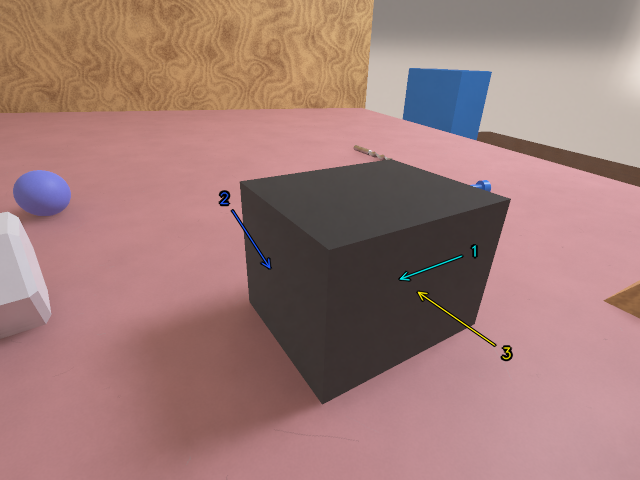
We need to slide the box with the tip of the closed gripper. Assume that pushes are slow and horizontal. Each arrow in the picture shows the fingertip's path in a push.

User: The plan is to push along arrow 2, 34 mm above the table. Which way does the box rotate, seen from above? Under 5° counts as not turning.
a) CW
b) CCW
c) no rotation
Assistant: b
